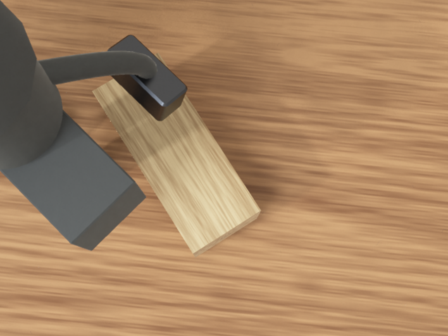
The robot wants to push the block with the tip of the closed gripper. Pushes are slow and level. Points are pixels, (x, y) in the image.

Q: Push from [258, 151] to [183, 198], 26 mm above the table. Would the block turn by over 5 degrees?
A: Yes
